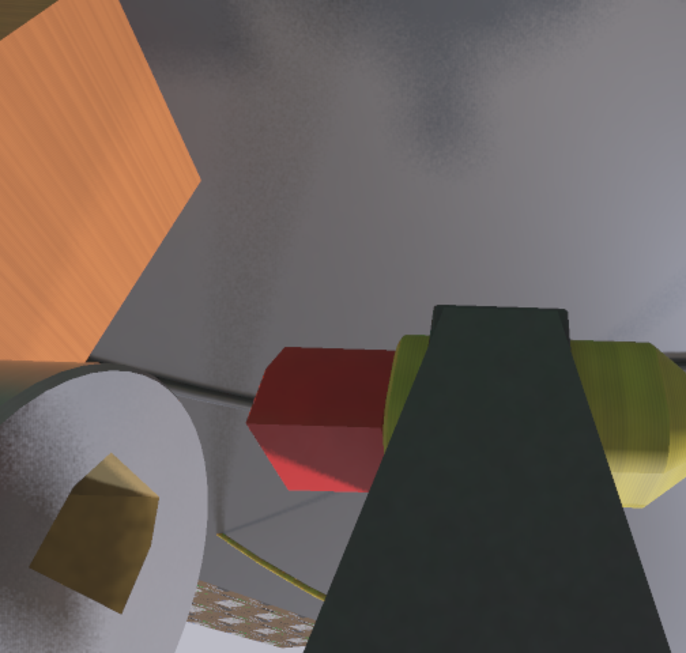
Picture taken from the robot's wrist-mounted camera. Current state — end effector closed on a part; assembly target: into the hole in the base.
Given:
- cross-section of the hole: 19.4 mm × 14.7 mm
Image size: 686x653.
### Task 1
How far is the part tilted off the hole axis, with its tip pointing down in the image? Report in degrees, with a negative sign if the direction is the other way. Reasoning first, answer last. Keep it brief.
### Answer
Tip at [282, 414]
50 mm back along its center line: [637, 425]
If it were straight, that would be at [637, 425]
The difference has a component of 0.0 px down in the image
At about 7.16 px/mm, that's 0.0 / 7.16 = 0.0 mm
Its rear end leans asin(0.0 / 50) = 0° that way
Final answer: 0
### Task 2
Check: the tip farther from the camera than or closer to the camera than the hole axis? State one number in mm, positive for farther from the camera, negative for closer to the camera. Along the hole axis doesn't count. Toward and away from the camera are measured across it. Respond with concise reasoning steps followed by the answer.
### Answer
Tip at [282, 414], hole at [110, 531]
Gap along the axis ≈ 18.0 mm
Pushed straight in, it lands at [152, 410]
Its miss has a component of 18.0 px farther from the camera
Scale that way ≈ 4.76 px/mm
Offset = 18.0 / 4.76 = 3.8 mm
Final answer: 3.8
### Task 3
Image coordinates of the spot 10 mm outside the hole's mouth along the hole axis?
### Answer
[190, 533]
